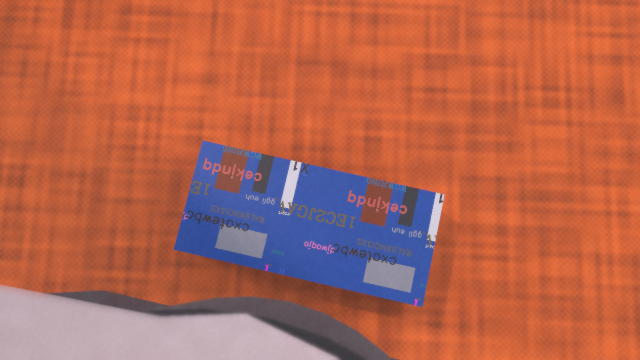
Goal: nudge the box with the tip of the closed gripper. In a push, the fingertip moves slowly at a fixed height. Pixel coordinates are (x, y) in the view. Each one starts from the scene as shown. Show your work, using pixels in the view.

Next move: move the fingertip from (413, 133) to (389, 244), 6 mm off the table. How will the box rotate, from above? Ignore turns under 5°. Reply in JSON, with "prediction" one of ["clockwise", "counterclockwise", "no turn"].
Center of mass: (310, 225)
Looking along the push, its line passes 33 mm left of the center of mass.
Pushing on the left turns it clockwise.
Answer: {"prediction": "clockwise"}

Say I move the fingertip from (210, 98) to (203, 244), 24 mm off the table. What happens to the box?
Center of mass: (310, 225)
Looking along the push, its line passes 40 mm right of the center of mass.
Pushing on the right turns it counterclockwise.
Answer: It slides, and turns counterclockwise by about 35° (seen from above).
